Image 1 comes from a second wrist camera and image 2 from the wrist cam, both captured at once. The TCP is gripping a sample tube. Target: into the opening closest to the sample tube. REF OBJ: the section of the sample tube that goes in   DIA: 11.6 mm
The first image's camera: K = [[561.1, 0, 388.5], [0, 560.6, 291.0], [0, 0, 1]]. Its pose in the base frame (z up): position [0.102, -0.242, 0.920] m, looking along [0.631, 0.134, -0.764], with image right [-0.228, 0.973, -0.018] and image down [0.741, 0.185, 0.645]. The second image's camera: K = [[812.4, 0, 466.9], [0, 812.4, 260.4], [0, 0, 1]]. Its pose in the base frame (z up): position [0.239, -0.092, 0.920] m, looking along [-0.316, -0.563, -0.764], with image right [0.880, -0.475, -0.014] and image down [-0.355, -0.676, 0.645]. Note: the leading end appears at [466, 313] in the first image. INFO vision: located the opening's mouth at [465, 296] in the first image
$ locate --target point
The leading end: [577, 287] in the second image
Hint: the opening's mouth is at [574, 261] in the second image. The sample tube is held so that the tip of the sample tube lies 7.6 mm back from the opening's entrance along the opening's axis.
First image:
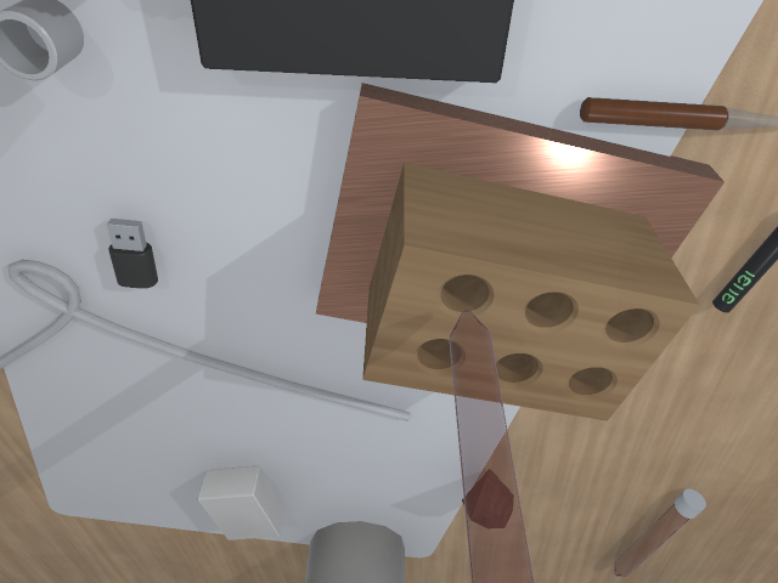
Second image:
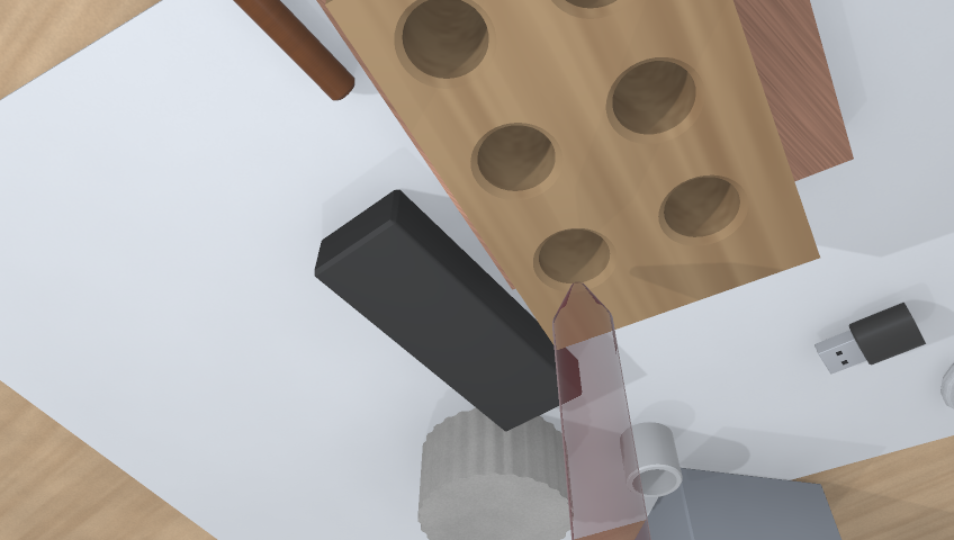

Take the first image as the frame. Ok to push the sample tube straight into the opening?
Yes. It's lined up and straight, so guide it straight in.
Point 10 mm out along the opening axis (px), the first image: [468, 319]
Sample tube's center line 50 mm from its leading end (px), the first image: [486, 464]
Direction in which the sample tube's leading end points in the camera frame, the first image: [0.02, -0.64, 0.76]
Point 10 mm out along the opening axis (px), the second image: [579, 293]
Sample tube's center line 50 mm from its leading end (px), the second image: [606, 505]
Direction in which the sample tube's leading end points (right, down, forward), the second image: [0.02, -0.64, 0.76]
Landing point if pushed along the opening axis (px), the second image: [574, 262]
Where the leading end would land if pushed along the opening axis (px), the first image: [464, 296]
